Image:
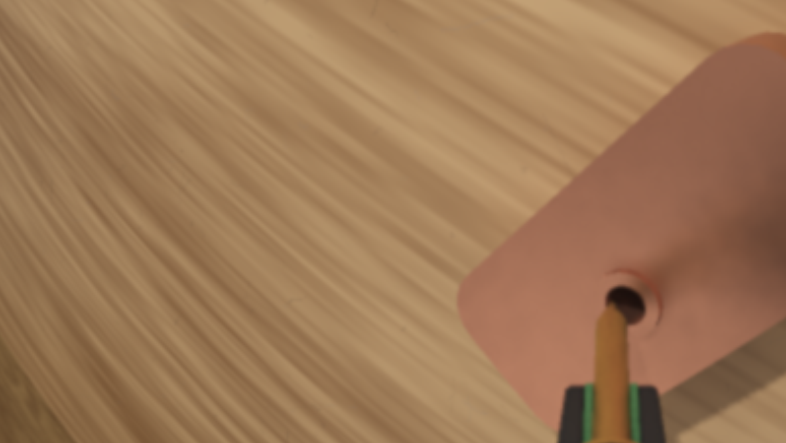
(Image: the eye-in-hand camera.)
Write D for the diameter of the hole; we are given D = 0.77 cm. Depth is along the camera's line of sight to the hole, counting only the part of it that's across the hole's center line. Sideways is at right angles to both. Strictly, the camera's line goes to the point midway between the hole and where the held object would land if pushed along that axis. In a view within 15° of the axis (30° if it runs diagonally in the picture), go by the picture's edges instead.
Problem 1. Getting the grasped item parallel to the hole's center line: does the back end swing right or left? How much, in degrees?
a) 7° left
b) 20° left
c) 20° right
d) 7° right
b
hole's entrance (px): (625, 305)
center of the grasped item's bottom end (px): (611, 303)
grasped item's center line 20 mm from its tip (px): (611, 365)
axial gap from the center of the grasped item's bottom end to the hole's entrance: 0.3 mm
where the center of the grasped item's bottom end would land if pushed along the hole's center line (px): (612, 302)
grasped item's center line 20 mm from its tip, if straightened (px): (556, 357)
